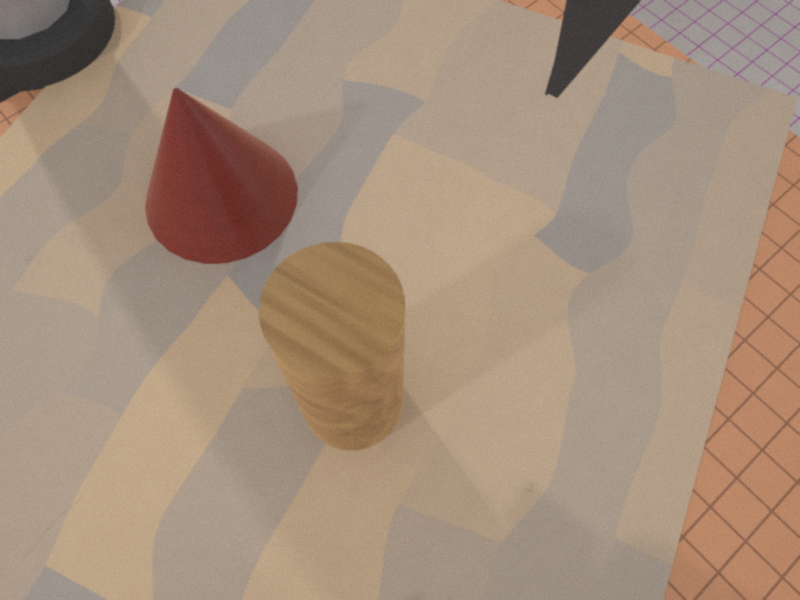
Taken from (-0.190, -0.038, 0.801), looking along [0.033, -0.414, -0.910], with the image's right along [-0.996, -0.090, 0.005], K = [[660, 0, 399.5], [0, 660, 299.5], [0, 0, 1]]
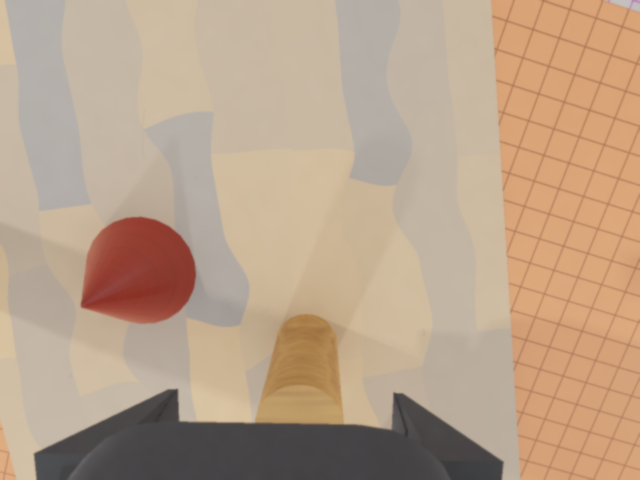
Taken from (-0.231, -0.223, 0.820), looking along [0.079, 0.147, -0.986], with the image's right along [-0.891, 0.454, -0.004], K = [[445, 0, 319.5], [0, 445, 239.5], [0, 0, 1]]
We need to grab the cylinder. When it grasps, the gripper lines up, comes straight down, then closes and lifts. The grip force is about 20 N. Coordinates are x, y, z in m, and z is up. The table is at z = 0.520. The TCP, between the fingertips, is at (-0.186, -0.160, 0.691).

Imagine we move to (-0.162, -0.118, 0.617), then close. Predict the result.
It's held firmly, and lifts cleanly.
